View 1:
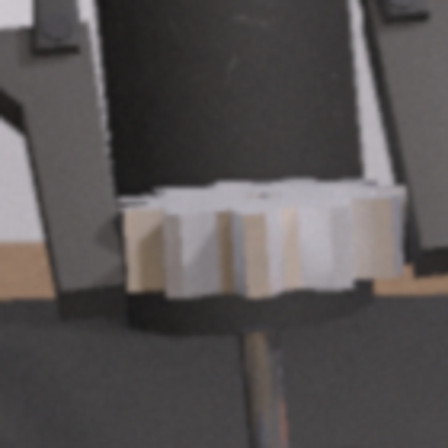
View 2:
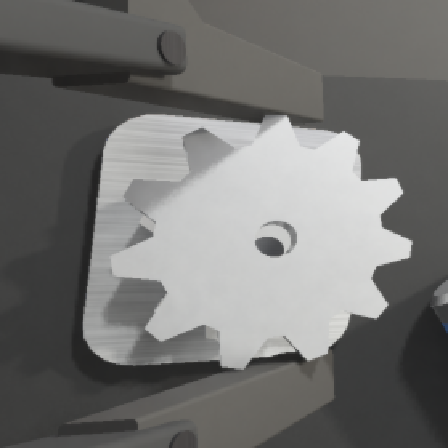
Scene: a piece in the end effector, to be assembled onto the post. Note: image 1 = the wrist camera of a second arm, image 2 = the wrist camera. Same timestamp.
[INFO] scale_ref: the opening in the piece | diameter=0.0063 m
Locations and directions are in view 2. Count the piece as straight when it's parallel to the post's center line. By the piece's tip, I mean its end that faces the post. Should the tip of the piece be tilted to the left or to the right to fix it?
The tip should be tilted to the left.
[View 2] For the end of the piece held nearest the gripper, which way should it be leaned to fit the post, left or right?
right
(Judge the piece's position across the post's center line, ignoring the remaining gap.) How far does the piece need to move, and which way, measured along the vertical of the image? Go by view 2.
1.9 mm toward the bottom
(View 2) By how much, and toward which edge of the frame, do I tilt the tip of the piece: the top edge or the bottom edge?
2.2° toward the top edge
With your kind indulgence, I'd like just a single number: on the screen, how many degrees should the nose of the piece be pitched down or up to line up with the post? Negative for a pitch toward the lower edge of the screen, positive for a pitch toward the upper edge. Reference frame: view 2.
+2.2°
